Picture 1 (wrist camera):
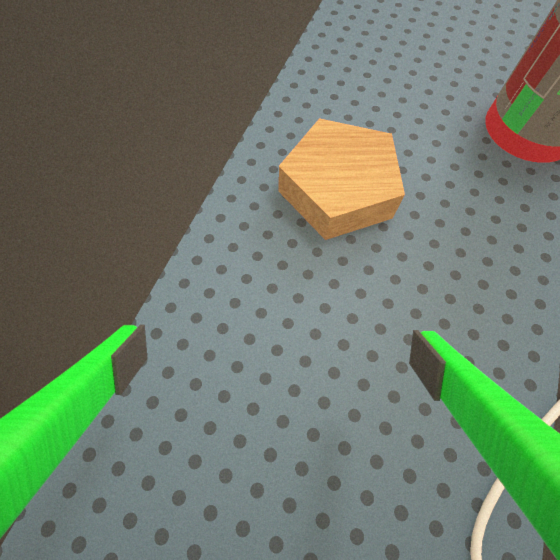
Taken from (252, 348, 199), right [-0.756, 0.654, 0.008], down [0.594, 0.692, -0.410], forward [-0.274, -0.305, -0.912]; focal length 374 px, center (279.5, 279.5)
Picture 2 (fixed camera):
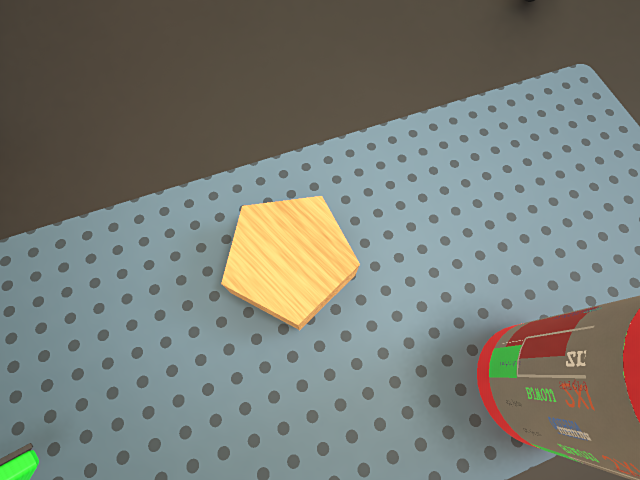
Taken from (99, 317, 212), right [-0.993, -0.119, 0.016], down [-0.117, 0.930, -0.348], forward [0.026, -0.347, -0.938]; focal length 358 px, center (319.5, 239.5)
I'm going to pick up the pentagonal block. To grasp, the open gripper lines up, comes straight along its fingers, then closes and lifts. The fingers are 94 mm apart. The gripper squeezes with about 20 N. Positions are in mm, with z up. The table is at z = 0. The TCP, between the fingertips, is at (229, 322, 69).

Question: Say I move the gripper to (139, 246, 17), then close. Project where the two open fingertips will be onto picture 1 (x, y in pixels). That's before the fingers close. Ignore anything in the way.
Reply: (231, 175) and (385, 178)

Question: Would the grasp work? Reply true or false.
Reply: false

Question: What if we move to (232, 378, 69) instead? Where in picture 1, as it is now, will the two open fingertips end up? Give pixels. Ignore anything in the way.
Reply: (235, 480) and (540, 486)

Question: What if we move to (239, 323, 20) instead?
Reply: (163, 383) and (364, 387)

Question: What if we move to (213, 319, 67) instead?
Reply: (180, 307) and (431, 312)

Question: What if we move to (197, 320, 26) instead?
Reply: (227, 317) and (421, 321)
